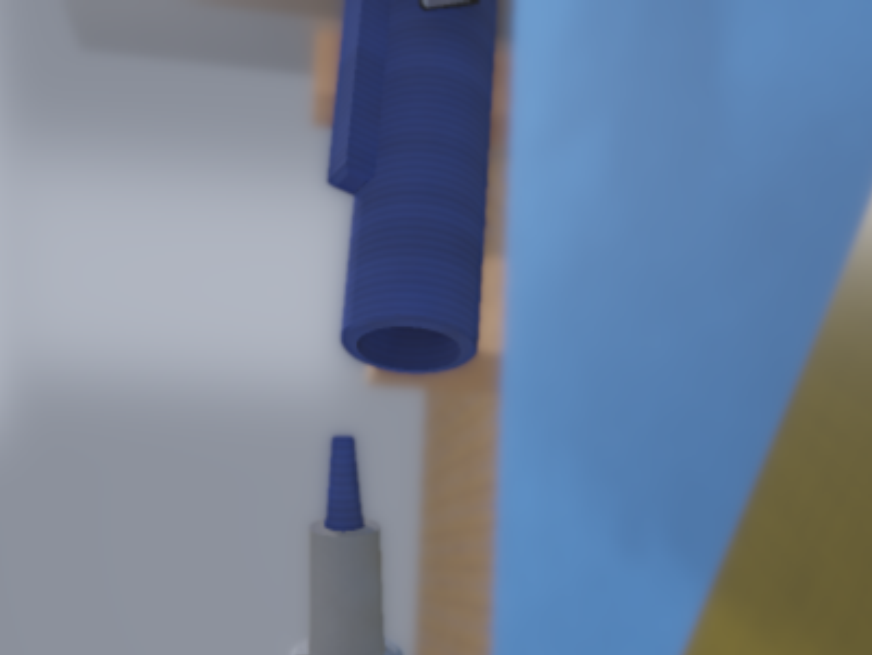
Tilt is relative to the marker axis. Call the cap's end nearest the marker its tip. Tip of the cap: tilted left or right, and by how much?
Left by 5°

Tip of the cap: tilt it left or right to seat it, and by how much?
Right by 5°

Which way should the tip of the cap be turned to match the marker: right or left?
Right

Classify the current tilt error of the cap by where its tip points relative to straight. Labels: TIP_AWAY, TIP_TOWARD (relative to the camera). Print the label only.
TIP_TOWARD

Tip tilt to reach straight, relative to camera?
28° away from the camera.

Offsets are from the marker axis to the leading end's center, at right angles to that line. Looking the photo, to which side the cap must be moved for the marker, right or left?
Left

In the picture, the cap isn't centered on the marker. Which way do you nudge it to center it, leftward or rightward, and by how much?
Leftward, 5.1 mm
